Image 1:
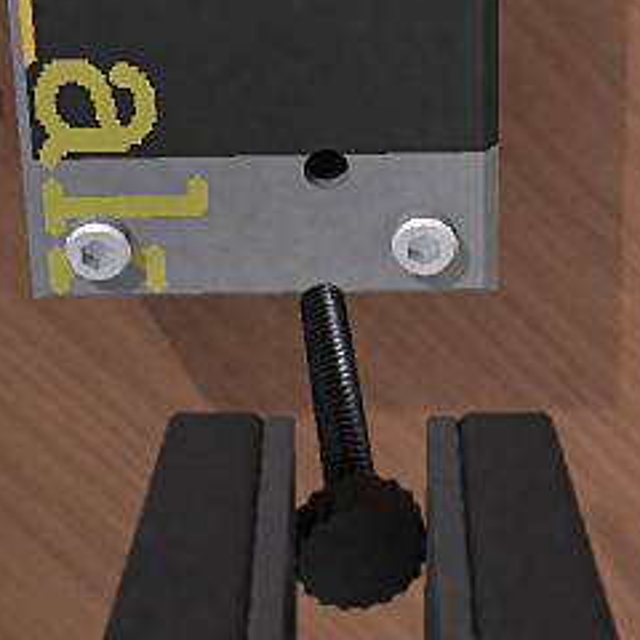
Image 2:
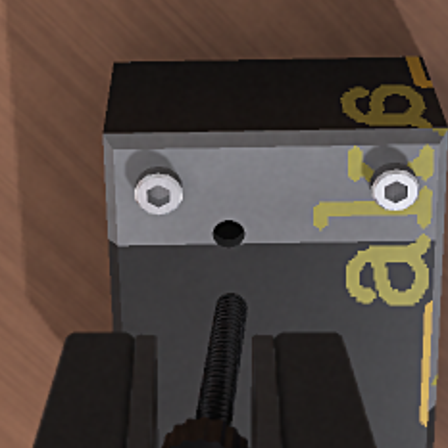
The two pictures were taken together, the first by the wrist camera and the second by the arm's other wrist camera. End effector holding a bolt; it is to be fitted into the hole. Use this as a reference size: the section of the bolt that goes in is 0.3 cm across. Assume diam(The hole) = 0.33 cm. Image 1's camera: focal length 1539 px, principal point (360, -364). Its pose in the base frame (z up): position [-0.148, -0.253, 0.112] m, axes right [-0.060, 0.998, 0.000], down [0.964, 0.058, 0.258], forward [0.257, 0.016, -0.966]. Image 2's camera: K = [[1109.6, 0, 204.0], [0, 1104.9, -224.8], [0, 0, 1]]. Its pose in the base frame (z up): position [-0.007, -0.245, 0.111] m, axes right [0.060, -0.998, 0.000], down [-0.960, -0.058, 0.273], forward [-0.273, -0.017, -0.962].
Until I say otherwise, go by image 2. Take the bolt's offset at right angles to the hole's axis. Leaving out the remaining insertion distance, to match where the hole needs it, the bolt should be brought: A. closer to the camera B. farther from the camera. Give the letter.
B

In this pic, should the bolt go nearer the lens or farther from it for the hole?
Farther

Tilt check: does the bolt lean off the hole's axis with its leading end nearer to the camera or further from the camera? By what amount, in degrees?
Further, 4 degrees

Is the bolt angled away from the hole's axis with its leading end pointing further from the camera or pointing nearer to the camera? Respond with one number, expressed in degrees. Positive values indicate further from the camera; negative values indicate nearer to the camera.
+4

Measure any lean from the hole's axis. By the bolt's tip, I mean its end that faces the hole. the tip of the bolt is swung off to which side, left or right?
right

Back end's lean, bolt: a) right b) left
b

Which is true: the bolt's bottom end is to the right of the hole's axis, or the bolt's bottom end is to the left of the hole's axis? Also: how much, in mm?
Right, 0.1 mm
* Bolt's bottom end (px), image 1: (322, 300)
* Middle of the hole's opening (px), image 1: (326, 169)
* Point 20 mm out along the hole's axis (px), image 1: (319, 369)
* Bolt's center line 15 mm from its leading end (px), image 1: (351, 494)
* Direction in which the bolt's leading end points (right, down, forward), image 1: [-0.13, -0.31, 0.94]
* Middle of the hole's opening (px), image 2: (228, 233)
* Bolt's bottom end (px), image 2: (231, 306)
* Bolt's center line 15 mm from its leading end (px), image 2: (210, 436)
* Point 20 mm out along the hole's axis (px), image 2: (233, 392)
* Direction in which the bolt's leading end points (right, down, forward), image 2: [0.13, -0.21, 0.97]
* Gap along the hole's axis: 11.9 mm
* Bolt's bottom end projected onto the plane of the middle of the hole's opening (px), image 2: (229, 220)
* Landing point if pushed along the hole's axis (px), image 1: (326, 189)
